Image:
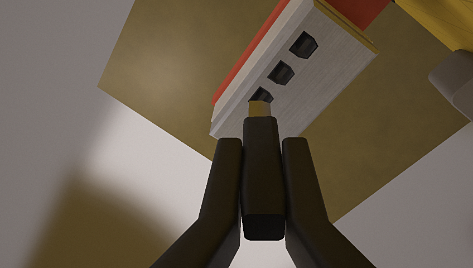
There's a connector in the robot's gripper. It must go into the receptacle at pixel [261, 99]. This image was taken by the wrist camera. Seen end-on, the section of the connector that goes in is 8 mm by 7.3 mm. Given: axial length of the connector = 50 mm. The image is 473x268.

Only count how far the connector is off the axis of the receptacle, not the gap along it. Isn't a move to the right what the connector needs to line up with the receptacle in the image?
Yes

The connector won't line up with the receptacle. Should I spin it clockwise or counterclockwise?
Spin it 37° clockwise.

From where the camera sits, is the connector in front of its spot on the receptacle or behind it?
in front
